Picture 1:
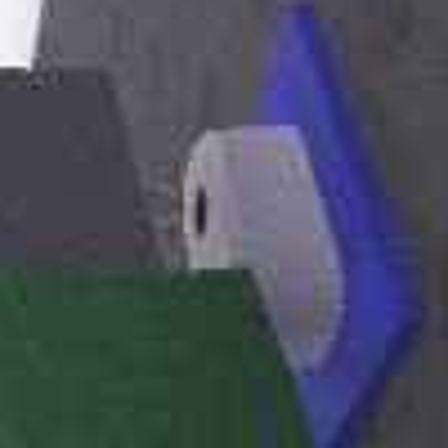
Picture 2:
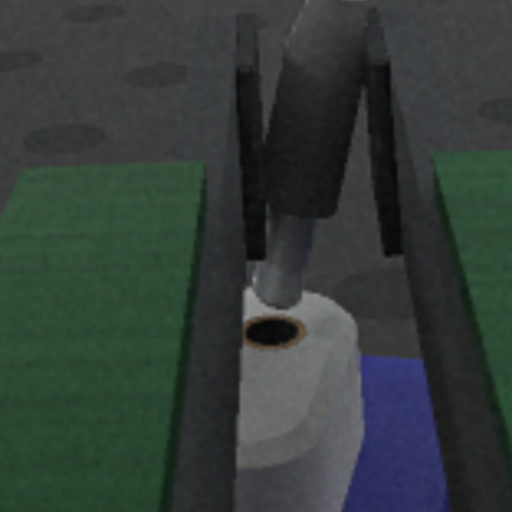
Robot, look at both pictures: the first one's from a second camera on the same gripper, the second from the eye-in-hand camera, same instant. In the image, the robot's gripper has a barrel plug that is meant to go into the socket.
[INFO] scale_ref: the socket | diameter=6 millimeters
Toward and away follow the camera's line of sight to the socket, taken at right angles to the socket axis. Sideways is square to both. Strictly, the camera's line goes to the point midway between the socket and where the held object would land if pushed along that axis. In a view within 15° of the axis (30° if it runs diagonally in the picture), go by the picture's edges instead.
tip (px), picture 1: (175, 209)
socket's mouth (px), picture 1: (200, 212)
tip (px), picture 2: (274, 300)
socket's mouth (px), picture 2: (271, 332)
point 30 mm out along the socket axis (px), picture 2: (253, 50)
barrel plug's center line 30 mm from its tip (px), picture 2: (332, 26)
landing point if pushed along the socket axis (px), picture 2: (276, 331)
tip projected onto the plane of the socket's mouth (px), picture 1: (201, 208)
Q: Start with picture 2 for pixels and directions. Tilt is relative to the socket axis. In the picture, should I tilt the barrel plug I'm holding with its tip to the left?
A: No
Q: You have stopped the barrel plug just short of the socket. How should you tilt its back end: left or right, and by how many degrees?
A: Left, 16.2°
